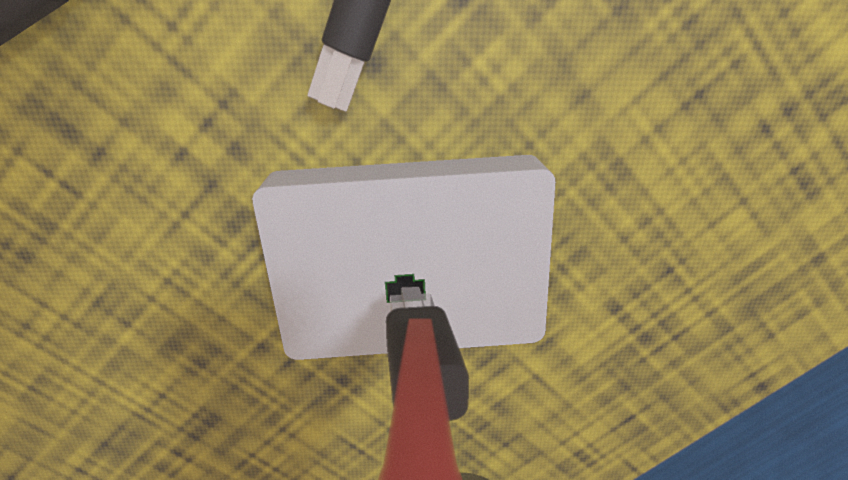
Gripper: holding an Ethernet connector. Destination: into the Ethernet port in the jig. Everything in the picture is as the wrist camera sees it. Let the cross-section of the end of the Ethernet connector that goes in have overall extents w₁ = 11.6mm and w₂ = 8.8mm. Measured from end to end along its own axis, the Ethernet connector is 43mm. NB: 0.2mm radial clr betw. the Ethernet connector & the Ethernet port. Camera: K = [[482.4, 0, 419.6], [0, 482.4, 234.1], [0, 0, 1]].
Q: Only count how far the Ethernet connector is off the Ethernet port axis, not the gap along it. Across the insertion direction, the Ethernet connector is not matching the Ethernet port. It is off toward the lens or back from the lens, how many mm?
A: Toward the lens, 7 mm.

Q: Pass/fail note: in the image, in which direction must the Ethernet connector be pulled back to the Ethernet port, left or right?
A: Left

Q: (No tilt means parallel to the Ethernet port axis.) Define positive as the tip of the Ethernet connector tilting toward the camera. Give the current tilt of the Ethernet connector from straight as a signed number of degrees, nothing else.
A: -8

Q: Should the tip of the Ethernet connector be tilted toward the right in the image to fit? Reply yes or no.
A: yes

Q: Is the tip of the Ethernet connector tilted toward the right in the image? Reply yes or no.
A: no

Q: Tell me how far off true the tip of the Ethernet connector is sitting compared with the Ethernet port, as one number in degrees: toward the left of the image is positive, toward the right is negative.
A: 4°

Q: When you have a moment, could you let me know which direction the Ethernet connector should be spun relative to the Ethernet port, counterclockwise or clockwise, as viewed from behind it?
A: Counterclockwise
